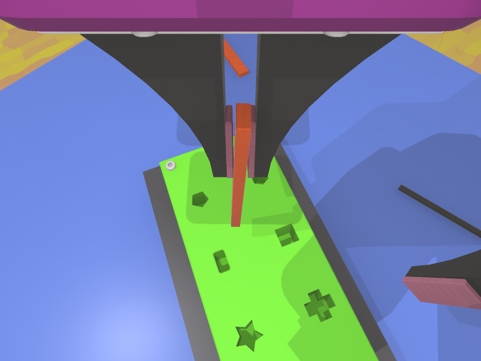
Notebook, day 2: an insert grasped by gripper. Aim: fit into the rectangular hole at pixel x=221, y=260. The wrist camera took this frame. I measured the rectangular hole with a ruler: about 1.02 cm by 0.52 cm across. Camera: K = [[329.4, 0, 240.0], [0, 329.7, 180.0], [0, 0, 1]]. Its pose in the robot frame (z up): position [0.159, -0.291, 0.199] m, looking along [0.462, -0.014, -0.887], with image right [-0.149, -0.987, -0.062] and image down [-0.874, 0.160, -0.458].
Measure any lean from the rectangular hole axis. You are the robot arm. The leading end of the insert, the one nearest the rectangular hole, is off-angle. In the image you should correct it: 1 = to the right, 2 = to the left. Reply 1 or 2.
1
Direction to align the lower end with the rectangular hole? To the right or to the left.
left
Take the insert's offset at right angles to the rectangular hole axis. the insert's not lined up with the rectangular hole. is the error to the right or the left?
to the right
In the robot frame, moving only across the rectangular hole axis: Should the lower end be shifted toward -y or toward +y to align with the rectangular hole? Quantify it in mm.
+y, 9.9 mm
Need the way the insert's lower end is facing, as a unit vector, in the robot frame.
[-0.01, 0.11, -0.99]
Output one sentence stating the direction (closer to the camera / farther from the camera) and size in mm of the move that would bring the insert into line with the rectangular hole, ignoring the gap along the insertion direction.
Move it 11.9 mm closer to the camera.
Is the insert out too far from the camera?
Yes
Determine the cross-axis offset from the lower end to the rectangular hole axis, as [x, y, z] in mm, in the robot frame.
[-13.7, 9.9, 0.0]
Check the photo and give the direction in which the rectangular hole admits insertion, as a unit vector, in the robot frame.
[0.00, 0.00, -1.00]
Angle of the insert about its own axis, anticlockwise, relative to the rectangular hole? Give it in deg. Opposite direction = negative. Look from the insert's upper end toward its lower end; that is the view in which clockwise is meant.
-21
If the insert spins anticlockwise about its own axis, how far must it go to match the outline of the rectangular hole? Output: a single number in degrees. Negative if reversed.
21
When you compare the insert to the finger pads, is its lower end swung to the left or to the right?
left
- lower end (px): (235, 217)
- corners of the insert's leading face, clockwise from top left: (231, 208), (240, 208), (240, 227), (230, 227)
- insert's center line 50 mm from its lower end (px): (240, 155)
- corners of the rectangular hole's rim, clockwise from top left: (212, 252), (223, 248), (230, 269), (219, 273)
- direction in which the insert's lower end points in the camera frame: [-0.04, 0.48, 0.88]
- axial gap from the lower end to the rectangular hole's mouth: 16.5 mm
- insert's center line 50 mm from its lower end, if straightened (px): (223, 159)
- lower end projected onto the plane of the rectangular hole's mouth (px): (238, 229)
